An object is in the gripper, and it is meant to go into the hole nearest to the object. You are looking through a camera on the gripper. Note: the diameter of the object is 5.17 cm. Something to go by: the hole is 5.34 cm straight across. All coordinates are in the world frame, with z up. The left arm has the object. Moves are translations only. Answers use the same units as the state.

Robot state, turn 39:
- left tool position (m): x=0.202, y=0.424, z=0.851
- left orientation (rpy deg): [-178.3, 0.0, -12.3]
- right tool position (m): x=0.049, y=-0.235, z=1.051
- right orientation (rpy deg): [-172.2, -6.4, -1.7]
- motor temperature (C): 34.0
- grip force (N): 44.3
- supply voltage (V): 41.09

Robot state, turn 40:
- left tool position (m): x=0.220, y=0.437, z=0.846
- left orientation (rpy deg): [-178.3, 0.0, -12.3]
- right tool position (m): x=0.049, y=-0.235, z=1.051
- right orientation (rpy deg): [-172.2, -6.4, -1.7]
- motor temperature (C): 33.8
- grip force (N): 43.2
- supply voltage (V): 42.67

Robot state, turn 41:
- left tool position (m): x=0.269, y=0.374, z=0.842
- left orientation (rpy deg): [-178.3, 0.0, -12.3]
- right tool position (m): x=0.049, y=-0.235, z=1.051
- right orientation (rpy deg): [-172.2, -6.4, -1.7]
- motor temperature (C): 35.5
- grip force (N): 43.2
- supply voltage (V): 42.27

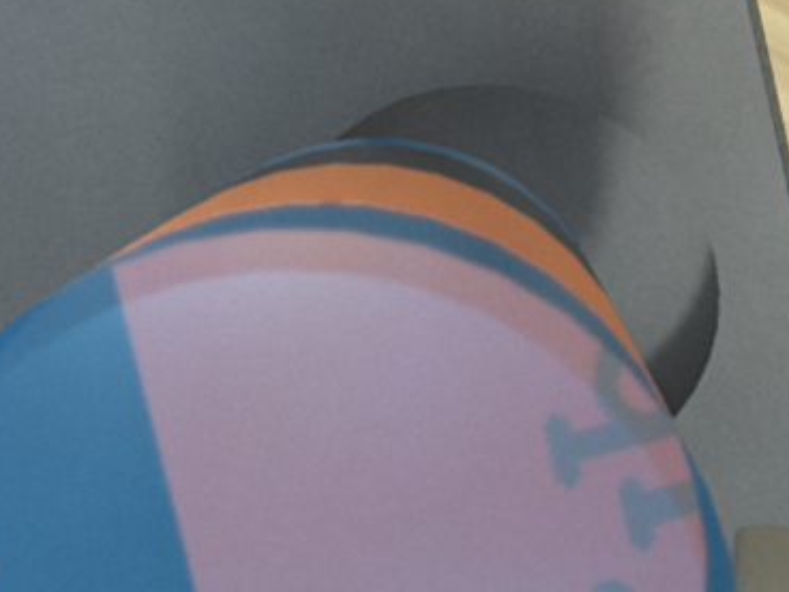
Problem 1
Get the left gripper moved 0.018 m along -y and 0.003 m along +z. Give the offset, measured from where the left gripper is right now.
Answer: x=0.000, y=-0.018, z=0.003

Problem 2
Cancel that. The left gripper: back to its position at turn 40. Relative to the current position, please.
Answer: x=-0.049, y=0.063, z=0.004
